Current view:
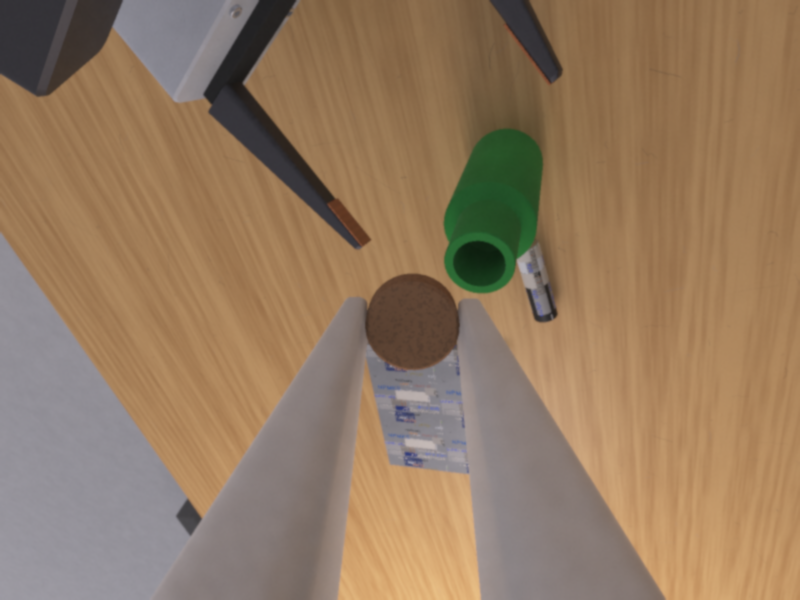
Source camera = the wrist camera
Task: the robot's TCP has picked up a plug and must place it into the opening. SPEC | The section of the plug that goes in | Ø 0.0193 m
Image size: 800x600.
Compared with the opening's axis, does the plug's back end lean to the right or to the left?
Right
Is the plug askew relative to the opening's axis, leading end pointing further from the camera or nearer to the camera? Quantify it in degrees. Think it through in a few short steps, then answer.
If it were straight, the plug would be seen about 37° from end-on
It's seen about 17° from end-on
Its back end leans 37 - 17 = 20° nearer to the camera, so its leading end points further from the camera
Answer: Further, 20 degrees
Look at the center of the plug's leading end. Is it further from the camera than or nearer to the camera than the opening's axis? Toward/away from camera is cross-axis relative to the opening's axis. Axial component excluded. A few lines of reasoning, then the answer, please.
Leading end at [412, 297], opening at [479, 264]
Gap along the axis ≈ 27.5 mm
Pushed straight in, it lands at [429, 258]
Its miss has a component of 10.0 px further from the camera
Scale that way ≈ 2.29 px/mm
Offset = 10.0 / 2.29 = 4.4 mm
Answer: Further
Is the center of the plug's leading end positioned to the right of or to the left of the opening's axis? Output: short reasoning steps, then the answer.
Leading end at [412, 297], opening at [479, 264]
Gap along the axis ≈ 27.5 mm
Pushed straight in, it lands at [429, 258]
Its miss has a component of 48.6 px to the left
Scale that way ≈ 2.67 px/mm
Offset = 48.6 / 2.67 = 18.2 mm
Answer: Left
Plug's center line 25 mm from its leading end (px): [412, 323]
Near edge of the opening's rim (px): [487, 242]
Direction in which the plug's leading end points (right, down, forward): [0.03, -0.30, 0.95]
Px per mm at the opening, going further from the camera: 2.3
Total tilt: 22 degrees
